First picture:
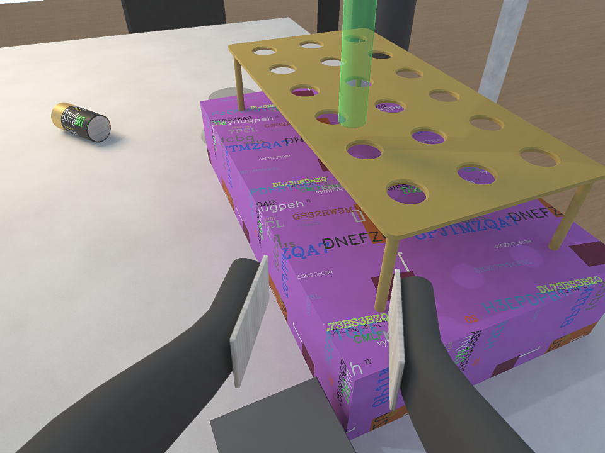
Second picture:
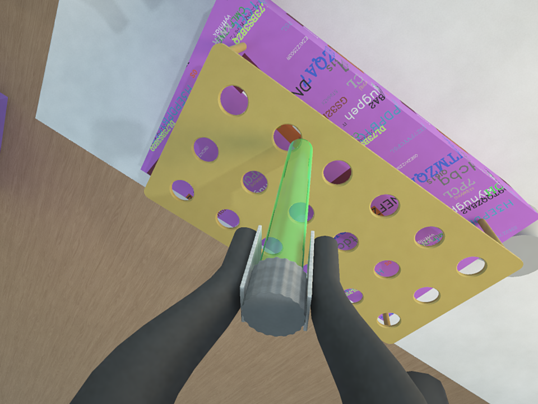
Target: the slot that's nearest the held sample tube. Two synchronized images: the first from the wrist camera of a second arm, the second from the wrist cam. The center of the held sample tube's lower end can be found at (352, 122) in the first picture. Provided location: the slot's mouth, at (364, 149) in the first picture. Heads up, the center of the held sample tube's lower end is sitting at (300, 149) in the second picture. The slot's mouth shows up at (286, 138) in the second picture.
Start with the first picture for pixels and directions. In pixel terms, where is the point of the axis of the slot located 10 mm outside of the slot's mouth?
(366, 130)
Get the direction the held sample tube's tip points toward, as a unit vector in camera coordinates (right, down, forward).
[0.01, 0.77, 0.64]
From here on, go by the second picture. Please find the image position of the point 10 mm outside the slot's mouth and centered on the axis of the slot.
(284, 145)
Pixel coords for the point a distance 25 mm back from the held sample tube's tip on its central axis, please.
(297, 169)
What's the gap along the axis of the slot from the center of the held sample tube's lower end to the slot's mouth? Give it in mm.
10.3 mm
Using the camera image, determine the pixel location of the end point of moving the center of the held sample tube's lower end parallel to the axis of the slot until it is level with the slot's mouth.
(302, 142)
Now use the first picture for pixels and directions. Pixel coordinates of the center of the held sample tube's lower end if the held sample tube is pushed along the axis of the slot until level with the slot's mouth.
(350, 142)
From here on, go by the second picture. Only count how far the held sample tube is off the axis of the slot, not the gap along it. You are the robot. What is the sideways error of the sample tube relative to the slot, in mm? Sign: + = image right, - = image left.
+9.0 mm
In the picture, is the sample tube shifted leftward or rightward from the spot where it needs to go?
It's shifted rightward.
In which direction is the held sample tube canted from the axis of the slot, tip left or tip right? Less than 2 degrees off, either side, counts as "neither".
neither
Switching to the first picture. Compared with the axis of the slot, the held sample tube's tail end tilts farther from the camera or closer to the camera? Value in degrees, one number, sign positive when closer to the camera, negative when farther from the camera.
-1
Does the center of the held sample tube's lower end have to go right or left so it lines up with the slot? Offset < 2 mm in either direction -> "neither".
right
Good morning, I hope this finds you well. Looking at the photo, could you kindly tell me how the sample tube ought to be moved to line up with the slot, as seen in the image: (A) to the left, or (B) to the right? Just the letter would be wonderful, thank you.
B
